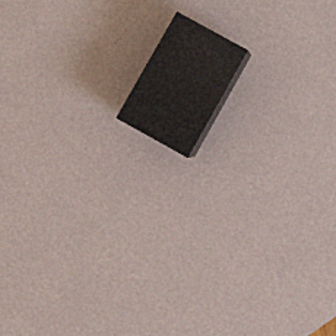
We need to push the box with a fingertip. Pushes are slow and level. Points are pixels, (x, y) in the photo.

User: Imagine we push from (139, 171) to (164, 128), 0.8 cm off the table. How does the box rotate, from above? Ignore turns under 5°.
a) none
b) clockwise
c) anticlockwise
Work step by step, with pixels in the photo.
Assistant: In the photo, it goes mostly up.
The center of mass is at (186, 85).
The push's line passes through the center of mass.
Pushing up, through the center of mass, slides it with almost no turn.
Answer: a
